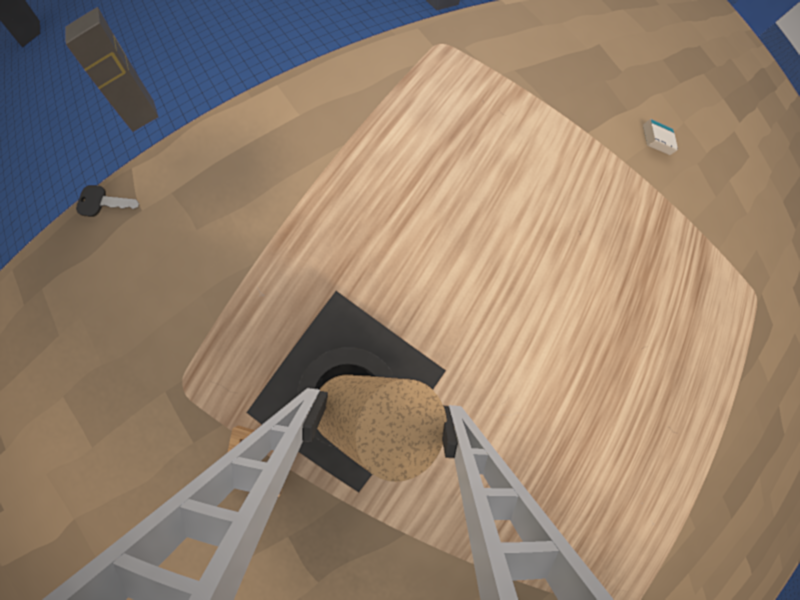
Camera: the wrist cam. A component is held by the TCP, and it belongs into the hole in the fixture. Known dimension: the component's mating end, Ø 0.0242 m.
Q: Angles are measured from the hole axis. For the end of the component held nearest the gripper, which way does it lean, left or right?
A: right
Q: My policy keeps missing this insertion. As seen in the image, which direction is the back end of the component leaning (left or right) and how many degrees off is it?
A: Right, 23 degrees
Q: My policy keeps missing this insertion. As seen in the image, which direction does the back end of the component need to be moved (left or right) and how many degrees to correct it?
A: Left, 23 degrees
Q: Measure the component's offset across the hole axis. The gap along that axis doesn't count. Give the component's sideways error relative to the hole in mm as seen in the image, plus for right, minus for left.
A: -0.8 mm
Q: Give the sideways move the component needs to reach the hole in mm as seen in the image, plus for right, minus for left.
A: +0.8 mm
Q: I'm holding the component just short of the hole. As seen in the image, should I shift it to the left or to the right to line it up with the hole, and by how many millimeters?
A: To the right, 0.8 mm
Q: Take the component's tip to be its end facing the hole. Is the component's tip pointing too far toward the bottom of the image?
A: No
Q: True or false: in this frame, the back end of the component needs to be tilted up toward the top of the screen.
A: True
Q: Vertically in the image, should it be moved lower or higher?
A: Higher
